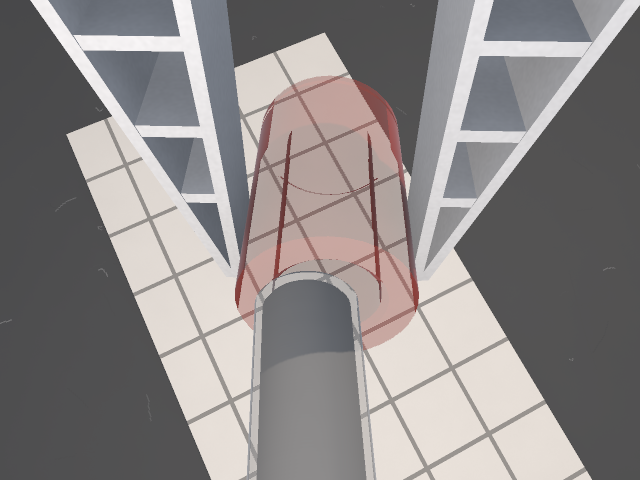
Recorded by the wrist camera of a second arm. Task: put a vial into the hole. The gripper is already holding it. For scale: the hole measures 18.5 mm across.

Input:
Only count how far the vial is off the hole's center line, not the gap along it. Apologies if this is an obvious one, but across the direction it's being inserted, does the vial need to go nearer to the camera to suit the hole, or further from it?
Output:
further
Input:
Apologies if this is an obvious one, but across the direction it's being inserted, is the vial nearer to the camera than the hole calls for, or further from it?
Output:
nearer
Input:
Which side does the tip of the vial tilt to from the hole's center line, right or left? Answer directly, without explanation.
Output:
left
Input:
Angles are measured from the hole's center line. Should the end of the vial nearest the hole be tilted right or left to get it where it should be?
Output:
right
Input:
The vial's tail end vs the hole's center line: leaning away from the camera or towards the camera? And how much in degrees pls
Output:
2° away
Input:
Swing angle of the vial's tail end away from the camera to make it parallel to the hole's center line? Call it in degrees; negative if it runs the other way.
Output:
-2
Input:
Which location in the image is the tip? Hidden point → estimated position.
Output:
(306, 300)
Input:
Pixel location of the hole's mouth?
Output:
(326, 301)
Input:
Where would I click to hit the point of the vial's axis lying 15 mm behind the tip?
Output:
(308, 382)
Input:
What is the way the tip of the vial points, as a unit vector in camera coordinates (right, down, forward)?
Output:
[-0.04, -0.73, 0.68]
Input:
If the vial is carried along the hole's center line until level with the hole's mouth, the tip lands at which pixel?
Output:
(306, 293)
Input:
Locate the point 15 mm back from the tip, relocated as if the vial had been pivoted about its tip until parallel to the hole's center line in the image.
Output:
(302, 380)
